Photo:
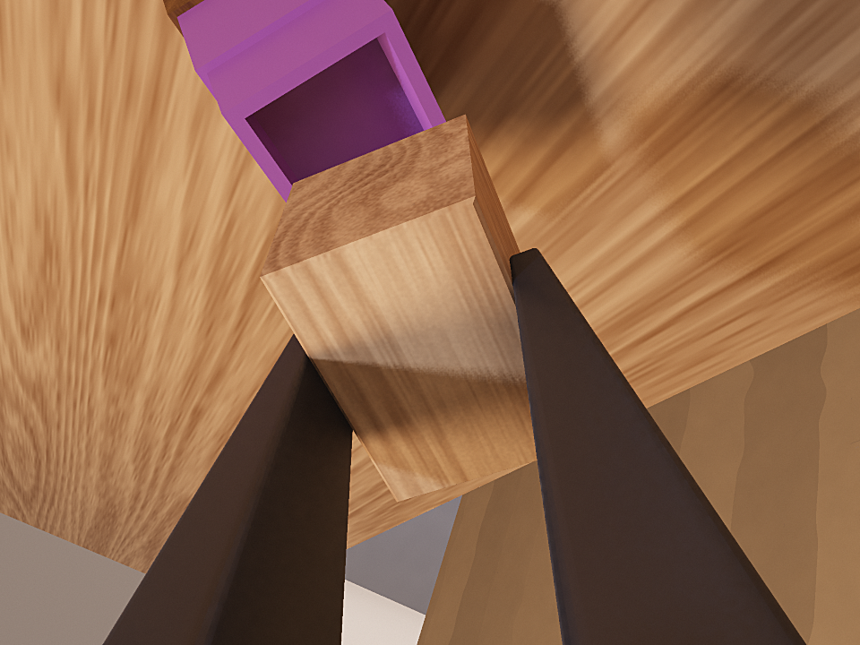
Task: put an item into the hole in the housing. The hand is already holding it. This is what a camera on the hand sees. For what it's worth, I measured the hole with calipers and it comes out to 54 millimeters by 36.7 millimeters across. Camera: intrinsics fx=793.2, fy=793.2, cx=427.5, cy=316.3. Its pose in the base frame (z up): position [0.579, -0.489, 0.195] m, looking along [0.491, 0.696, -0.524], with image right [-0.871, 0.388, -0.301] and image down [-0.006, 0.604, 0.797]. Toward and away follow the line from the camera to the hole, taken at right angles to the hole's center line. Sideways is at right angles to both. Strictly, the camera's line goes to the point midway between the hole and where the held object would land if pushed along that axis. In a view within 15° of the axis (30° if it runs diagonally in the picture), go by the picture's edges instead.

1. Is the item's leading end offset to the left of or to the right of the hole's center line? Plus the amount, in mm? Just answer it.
right, 1 mm

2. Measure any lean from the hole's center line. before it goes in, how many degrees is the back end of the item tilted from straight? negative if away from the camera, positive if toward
+16°

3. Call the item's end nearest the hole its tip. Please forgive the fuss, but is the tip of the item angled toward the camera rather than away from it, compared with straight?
No

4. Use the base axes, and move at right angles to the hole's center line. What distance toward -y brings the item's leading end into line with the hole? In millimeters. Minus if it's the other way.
+1

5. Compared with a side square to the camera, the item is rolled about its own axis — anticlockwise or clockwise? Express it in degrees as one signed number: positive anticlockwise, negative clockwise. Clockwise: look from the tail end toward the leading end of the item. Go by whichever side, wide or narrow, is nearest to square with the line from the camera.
+22

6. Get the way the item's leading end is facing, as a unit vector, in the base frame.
[0.42, 0.26, -0.87]

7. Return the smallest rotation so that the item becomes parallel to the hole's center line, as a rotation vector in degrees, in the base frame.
[-11, -15, -10]

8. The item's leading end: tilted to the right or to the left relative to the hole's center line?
right

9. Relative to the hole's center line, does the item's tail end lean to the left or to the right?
left

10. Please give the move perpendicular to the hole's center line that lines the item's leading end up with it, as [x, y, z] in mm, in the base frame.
[0.5, -0.7, 0.5]

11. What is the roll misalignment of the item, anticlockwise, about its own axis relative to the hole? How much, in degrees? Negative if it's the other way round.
-3
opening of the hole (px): [368, 165]
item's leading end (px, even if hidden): [430, 261]
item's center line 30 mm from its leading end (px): [431, 343]
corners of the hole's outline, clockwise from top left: [244, 118], [385, 32], [470, 203], [354, 273]
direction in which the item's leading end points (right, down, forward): [0.00, -0.54, 0.84]
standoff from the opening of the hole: 42 mm
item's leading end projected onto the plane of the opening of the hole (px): [371, 165]
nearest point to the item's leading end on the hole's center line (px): [426, 260]
